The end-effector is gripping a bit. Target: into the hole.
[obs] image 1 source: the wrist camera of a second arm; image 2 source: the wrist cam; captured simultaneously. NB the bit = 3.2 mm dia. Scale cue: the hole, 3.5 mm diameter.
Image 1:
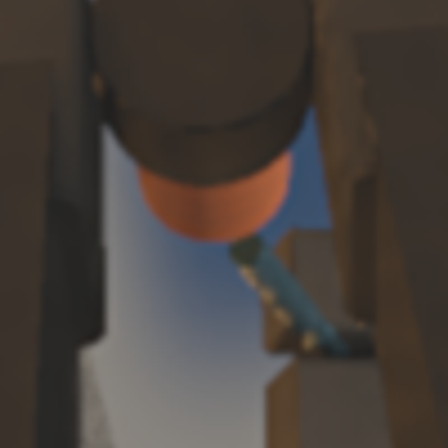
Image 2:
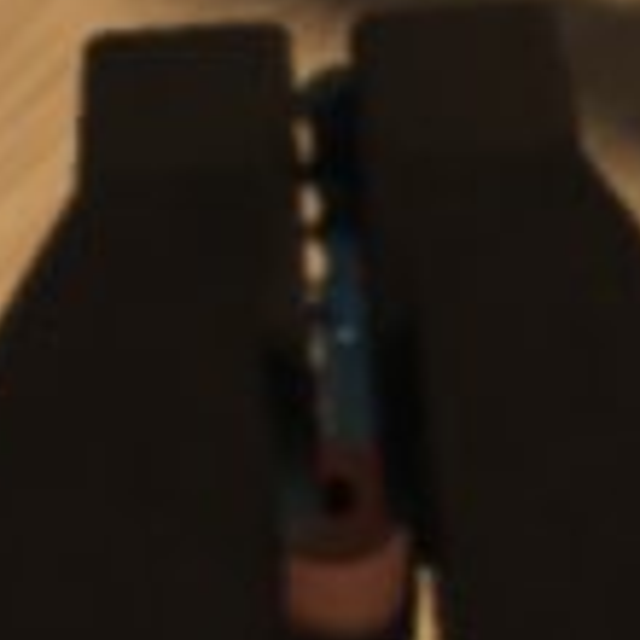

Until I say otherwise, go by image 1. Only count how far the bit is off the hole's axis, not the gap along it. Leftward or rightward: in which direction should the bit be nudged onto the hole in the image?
Leftward
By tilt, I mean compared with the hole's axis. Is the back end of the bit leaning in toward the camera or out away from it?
away
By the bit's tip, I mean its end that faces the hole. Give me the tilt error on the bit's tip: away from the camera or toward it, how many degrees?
Toward the camera, 2°
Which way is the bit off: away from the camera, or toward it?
toward
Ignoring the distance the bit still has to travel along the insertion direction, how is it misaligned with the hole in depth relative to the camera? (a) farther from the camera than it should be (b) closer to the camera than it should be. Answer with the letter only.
b
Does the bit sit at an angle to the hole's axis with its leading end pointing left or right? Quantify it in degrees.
left, 12°
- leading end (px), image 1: (246, 248)
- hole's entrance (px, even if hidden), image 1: (212, 171)
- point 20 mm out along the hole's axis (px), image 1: (220, 258)
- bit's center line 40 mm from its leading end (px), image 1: (334, 354)
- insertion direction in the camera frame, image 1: [-0.05, -0.46, -0.89]
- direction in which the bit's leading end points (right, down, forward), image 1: [-0.26, -0.40, -0.88]
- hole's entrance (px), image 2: (333, 497)
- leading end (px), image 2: (350, 427)
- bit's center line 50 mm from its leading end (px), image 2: (323, 126)
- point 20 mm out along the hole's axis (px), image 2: (334, 358)
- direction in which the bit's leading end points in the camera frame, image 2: [0.05, 0.41, 0.91]
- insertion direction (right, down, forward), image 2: [0.01, 0.59, 0.80]
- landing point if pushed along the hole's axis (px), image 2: (348, 525)
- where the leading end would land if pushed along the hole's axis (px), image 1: (244, 182)
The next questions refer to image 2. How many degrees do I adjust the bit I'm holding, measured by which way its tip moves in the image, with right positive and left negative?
-2°
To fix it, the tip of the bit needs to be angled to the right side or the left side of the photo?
It needs to be angled to the left side.
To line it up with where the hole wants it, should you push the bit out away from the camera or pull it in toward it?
Push out
